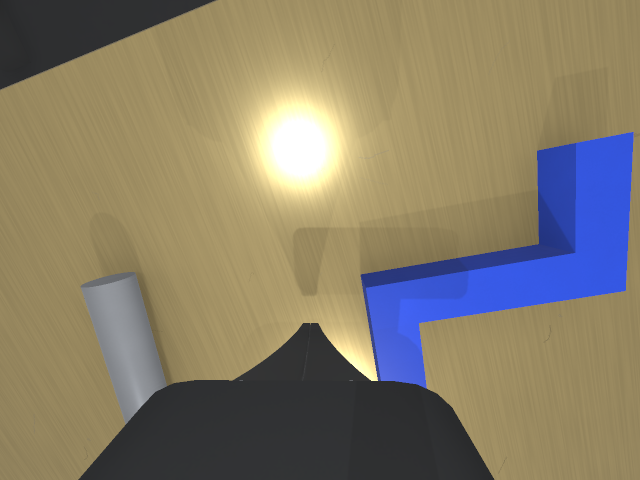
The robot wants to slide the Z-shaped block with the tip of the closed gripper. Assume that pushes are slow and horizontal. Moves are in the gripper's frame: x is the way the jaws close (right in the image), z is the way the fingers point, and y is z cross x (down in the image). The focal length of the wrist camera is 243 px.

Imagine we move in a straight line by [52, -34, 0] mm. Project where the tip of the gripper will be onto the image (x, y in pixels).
[402, 271]

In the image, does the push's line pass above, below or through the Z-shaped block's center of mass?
Above it

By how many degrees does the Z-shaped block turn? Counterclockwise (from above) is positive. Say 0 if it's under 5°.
-10
